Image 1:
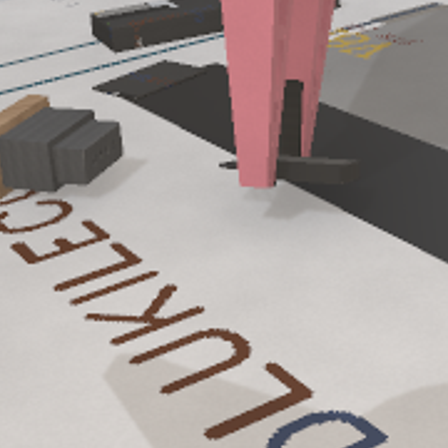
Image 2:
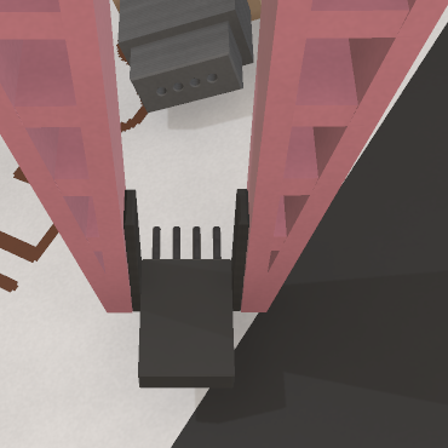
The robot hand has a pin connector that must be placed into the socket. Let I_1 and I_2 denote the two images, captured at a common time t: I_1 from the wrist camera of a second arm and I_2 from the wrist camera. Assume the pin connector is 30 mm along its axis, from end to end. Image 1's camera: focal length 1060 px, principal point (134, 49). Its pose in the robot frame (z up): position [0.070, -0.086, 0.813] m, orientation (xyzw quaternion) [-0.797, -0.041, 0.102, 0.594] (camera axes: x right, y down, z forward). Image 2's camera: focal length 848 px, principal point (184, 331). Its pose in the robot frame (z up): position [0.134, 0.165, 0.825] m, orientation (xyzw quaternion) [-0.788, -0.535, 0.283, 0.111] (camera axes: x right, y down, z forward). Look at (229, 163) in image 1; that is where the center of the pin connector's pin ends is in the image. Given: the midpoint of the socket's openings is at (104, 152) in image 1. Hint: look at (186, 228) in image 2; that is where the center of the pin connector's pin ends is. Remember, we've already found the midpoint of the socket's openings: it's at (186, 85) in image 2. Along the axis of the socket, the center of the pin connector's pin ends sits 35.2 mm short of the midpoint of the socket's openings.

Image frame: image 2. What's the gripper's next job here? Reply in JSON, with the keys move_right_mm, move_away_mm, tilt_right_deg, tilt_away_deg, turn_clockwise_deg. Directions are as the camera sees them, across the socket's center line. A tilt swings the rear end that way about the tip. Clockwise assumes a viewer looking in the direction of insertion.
{"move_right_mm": 0.1, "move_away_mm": -0.1, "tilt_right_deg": 0, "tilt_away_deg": 1, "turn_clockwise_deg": -19}
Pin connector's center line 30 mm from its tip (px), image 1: (348, 172)
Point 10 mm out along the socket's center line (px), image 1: (138, 155)
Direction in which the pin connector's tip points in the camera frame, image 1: [-0.88, -0.01, 0.47]
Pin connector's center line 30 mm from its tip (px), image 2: (186, 379)
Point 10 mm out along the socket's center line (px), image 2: (186, 122)
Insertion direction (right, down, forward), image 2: [0.00, -0.86, 0.51]
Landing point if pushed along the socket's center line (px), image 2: (186, 85)
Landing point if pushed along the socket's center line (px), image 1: (104, 153)
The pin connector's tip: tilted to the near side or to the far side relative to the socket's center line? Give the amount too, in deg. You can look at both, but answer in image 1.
0°
